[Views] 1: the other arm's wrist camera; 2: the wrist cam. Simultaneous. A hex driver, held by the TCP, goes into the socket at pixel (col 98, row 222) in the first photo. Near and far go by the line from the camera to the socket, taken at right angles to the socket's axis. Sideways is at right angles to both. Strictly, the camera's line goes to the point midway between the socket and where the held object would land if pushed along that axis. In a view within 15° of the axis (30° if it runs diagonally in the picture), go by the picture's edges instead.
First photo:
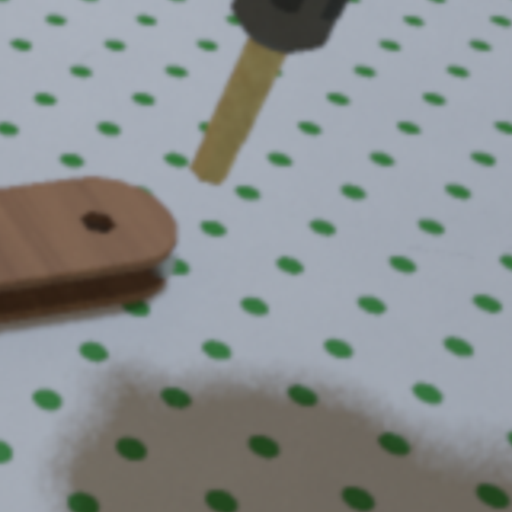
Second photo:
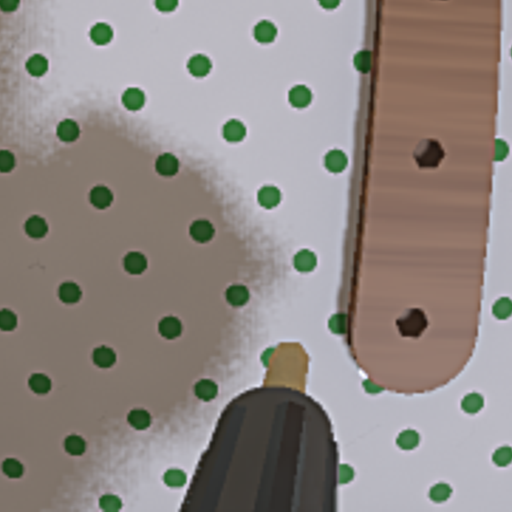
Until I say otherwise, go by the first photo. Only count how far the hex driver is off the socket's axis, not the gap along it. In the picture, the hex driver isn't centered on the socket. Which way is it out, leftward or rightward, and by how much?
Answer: Rightward, 18.3 mm
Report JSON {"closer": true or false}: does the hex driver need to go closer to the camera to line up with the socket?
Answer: {"closer": false}
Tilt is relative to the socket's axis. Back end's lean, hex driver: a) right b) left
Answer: a
